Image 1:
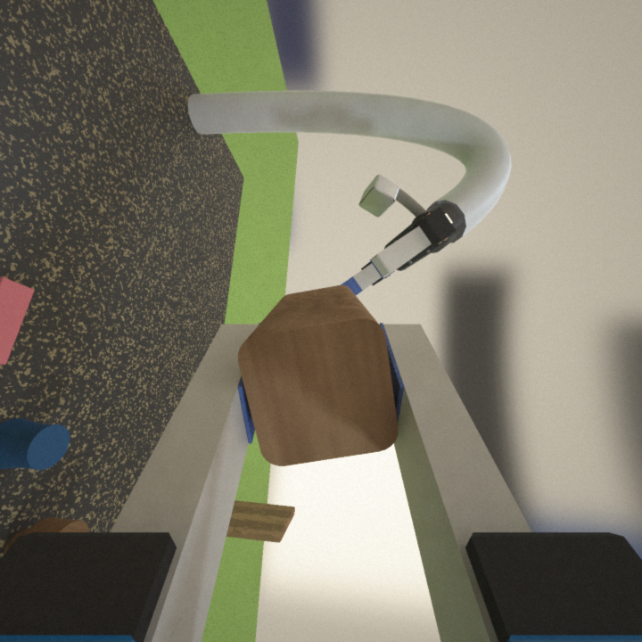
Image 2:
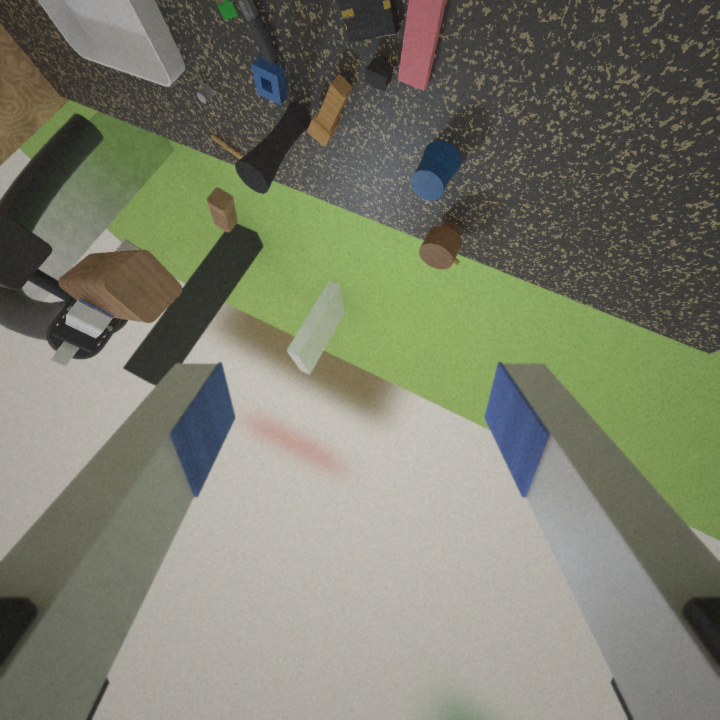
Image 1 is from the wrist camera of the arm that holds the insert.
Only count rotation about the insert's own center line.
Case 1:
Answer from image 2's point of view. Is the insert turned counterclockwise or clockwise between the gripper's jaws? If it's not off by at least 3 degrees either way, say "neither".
Clockwise

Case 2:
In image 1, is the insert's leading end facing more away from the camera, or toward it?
Away
